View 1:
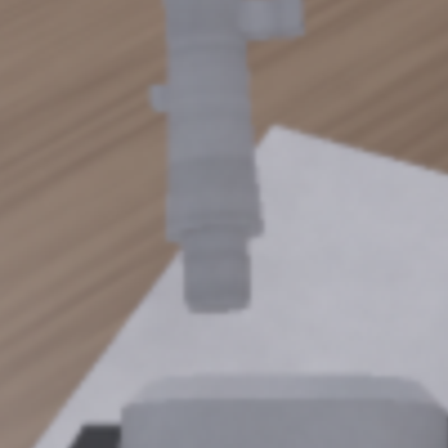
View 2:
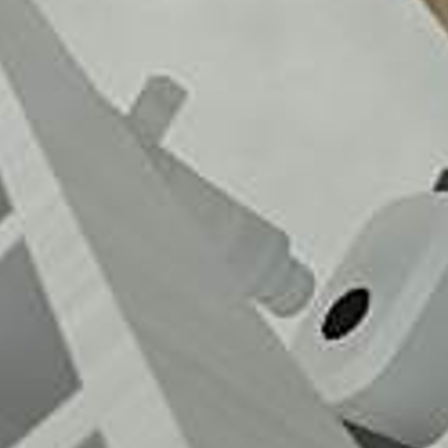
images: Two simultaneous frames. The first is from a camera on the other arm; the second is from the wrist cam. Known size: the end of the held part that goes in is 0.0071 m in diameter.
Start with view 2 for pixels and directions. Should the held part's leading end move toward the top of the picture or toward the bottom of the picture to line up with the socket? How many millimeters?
Up, 2.2 mm

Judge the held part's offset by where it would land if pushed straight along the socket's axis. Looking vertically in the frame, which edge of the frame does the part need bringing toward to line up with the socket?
The top edge

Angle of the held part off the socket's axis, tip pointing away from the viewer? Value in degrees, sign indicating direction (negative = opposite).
5

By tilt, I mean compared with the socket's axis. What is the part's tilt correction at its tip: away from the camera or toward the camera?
The tip needs 5° toward the camera.

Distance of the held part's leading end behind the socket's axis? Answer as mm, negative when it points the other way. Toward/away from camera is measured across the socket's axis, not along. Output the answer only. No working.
-0.7

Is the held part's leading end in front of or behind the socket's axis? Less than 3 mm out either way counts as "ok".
ok

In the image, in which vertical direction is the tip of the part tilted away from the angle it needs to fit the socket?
Up

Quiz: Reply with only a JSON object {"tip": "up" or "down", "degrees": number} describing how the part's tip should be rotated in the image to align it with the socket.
{"tip": "down", "degrees": 3}
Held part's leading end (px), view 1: x=218, y=309
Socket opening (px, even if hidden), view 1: x=239, y=388
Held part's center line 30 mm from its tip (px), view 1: x=205, y=22
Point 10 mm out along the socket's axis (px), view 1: x=240, y=282
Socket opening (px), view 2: x=346, y=313
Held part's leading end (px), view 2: x=297, y=296
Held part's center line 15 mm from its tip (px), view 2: x=212, y=232
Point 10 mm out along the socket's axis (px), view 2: x=292, y=268
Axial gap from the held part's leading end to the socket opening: 7.4 mm
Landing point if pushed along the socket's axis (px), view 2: x=336, y=328
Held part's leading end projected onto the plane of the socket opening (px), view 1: x=216, y=388
